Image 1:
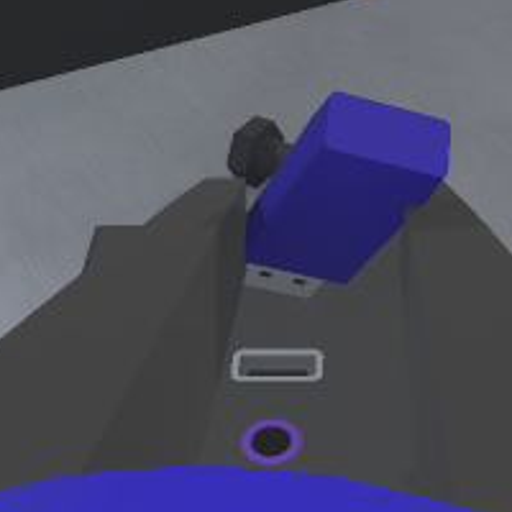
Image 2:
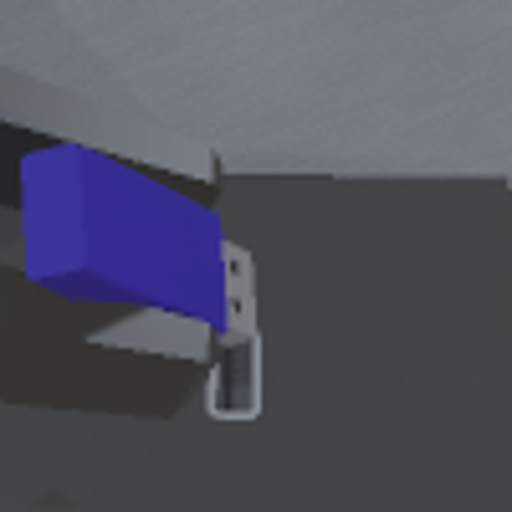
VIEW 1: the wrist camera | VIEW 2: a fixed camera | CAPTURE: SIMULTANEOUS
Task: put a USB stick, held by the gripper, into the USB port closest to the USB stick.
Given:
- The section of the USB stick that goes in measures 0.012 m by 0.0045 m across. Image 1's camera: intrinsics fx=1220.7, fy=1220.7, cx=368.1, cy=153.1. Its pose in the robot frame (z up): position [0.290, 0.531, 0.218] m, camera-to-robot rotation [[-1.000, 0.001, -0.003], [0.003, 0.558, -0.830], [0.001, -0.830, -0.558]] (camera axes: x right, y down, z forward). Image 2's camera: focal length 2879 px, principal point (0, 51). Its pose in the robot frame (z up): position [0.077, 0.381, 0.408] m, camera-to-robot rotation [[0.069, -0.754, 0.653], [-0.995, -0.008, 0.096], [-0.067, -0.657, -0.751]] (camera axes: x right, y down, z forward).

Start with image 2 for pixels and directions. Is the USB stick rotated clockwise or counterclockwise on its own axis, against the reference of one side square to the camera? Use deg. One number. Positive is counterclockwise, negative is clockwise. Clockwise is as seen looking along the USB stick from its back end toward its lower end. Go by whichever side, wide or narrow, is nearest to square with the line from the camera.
33
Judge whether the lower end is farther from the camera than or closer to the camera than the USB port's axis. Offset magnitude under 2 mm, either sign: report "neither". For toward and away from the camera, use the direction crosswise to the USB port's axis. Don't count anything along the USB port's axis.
neither
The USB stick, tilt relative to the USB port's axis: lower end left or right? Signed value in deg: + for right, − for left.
27
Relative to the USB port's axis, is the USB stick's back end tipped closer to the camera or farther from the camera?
closer
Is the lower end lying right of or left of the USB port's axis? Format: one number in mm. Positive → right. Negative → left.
0.8
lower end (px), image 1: (273, 277)
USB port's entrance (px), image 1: (277, 365)
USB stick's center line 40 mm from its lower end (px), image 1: (363, 166)
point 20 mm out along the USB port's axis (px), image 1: (272, 268)
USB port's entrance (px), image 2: (234, 374)
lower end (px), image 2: (240, 299)
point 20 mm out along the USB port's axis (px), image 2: (233, 287)
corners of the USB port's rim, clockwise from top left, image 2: (217, 337), (253, 337), (252, 412), (215, 411)
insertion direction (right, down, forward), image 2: [0.07, 0.66, 0.75]
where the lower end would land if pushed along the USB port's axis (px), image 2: (240, 374)
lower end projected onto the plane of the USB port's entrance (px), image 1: (278, 361)
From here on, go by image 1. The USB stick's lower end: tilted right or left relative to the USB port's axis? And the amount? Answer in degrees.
left, 18°
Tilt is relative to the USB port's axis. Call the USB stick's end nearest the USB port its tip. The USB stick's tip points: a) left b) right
a
